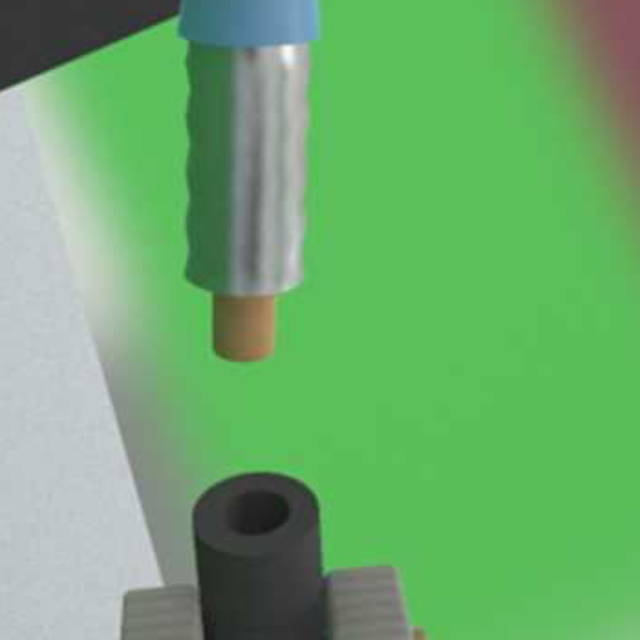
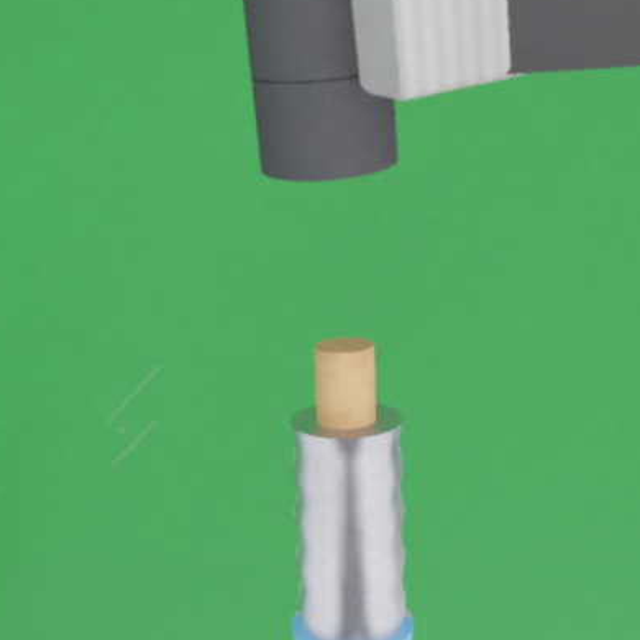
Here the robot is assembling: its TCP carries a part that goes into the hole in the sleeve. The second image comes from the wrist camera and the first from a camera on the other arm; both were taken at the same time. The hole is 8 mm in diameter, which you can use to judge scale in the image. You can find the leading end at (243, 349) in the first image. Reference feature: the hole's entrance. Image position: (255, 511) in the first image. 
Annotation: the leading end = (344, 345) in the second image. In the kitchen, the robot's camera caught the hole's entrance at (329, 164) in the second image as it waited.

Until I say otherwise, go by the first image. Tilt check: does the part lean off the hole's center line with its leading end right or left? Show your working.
Leading end at (243, 349)
30 mm back along its center line: (247, 88)
If it were straight, that would be at (223, 96)
The difference has a component of 25.1 px right
At about 9.51 px/mm, that's 25.1 / 9.51 = 2.6 mm
Its back end leans asin(2.6 / 30) = 5° that way, so its leading end points left
So: left
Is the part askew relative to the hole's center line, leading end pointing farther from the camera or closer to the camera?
closer
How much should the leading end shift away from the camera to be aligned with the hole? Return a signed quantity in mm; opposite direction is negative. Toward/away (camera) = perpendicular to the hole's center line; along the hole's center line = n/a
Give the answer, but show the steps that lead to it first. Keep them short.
The first image: leading end at (243, 349), hole at (255, 511)
The second image: leading end at (344, 345), hole at (329, 164)
Let g be the gap along the axis, d the offset away from the first image's camera, and s the offset to the right in the first image
s ≈ 0.0 mm
In the first image it looks 17.1 mm out along the axis: 0.79 g + 0.61 d = 17.1
In the second image it looks -0.1 mm across the axis (right is positive): -0.9 d + 0.44 s = -0.1
Solving: g = 21.6 mm, d = 0.1 mm
So: -0.1
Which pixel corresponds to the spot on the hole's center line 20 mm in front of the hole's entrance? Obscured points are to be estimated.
(244, 363)
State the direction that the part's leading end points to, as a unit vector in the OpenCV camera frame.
[-0.02, 0.98, 0.22]
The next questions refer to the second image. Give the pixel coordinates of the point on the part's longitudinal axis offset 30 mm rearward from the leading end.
(351, 579)
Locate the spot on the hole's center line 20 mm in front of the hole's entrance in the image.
(343, 331)
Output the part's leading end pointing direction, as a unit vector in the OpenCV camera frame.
[-0.03, -0.97, -0.22]
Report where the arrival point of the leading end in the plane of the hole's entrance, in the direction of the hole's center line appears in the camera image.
(328, 164)
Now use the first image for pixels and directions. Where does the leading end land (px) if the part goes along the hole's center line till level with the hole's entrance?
(255, 511)
